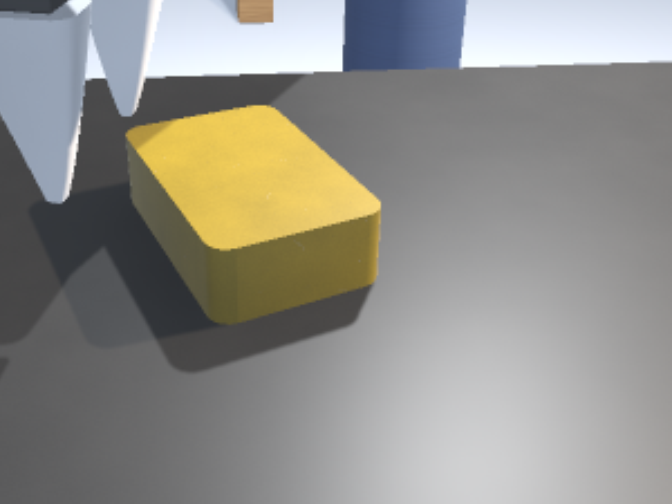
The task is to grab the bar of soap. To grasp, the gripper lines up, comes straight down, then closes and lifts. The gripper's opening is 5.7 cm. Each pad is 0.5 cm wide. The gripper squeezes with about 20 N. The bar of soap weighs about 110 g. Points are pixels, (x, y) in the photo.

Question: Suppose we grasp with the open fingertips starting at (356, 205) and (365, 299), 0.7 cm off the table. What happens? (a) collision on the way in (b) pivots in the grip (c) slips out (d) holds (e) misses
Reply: c
